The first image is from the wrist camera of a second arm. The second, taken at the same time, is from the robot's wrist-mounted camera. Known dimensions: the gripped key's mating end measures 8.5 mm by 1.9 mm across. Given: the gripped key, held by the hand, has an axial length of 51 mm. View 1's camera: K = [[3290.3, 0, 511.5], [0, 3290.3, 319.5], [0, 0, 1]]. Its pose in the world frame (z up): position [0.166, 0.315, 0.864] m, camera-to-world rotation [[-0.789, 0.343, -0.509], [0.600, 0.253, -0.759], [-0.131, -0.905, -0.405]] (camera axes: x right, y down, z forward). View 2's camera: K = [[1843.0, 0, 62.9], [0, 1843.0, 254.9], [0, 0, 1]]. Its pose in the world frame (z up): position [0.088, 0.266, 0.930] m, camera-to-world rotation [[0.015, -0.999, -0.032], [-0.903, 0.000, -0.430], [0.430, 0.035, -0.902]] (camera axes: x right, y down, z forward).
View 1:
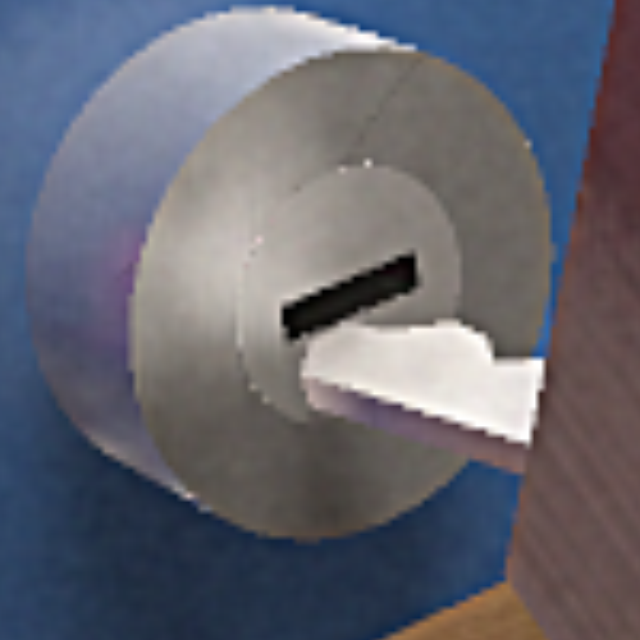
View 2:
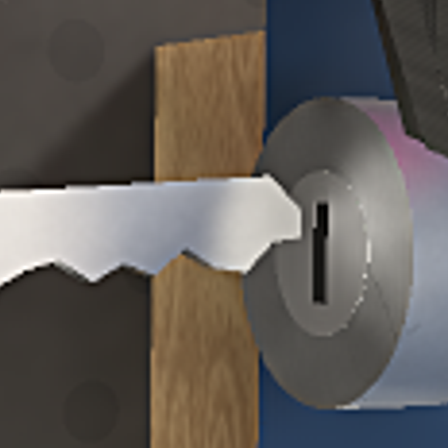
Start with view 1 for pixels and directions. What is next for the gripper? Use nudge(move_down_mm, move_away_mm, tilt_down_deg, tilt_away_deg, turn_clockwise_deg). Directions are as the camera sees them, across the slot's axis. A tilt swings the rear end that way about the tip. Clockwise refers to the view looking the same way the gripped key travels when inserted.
nudge(-2.8, 1.0, 5, -1, 2)
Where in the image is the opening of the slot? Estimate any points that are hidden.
[350, 297]
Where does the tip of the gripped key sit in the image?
[333, 347]
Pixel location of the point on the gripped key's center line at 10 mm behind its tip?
[452, 382]
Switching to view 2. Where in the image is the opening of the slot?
[320, 253]
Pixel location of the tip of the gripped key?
[294, 223]
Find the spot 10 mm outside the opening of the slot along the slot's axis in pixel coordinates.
[221, 253]
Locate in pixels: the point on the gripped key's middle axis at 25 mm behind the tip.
[43, 242]
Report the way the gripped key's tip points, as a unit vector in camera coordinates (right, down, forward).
[0.87, -0.07, 0.48]
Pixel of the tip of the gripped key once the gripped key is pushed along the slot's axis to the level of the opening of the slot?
[311, 223]
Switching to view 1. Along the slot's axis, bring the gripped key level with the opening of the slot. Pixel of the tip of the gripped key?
[315, 338]
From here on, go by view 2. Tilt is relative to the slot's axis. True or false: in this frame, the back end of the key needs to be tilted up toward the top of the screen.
True
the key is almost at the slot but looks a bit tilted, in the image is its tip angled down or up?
its tip is angled up.
